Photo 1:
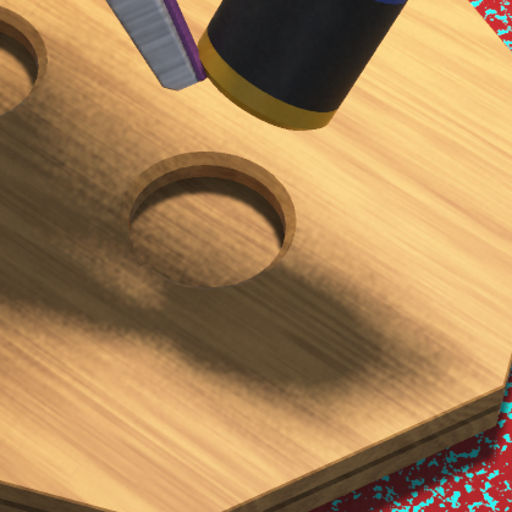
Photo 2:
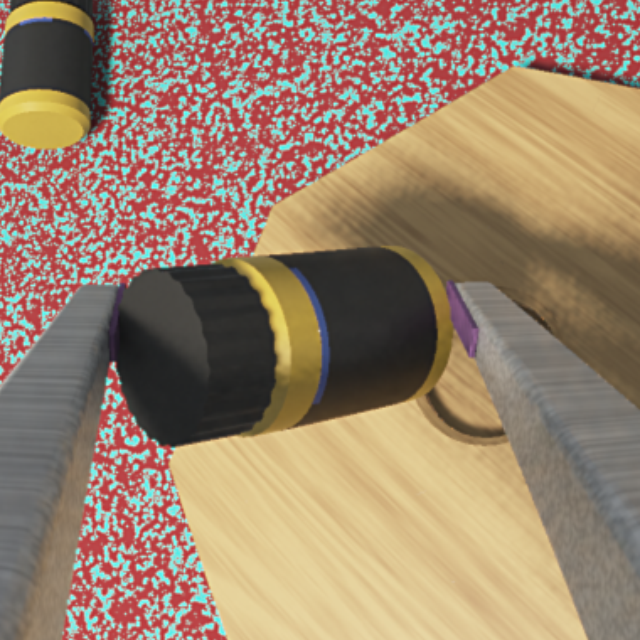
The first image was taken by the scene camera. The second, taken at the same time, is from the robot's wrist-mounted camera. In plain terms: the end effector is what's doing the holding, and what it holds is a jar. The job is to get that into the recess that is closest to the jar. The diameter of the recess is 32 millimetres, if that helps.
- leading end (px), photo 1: x=259, y=89
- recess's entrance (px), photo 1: x=207, y=218
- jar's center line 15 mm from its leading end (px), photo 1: x=299, y=25
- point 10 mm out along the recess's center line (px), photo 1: x=208, y=186
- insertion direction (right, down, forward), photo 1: [-0.02, 0.60, 0.80]
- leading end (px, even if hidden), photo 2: x=400, y=322
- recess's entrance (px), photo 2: x=487, y=364
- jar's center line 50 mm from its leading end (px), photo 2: x=170, y=356
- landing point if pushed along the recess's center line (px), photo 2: x=449, y=363
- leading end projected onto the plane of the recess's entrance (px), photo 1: x=250, y=220

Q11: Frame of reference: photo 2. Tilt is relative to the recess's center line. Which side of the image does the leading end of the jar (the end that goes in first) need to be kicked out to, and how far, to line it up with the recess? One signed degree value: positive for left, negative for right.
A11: 30°

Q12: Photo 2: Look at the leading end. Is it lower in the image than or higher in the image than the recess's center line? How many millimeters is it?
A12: higher, 1.6 mm

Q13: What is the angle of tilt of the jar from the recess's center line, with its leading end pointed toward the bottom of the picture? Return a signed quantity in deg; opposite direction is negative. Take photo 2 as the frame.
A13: -14

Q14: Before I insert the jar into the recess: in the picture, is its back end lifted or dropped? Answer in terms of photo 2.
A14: Dropped

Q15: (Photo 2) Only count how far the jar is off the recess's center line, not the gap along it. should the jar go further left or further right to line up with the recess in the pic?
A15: further right

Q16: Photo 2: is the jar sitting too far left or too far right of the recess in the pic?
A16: too far left

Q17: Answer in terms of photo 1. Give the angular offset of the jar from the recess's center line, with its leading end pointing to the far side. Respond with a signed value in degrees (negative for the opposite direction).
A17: -22

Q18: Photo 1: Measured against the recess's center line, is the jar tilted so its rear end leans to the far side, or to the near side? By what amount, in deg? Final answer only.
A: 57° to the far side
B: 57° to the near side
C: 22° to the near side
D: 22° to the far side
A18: D
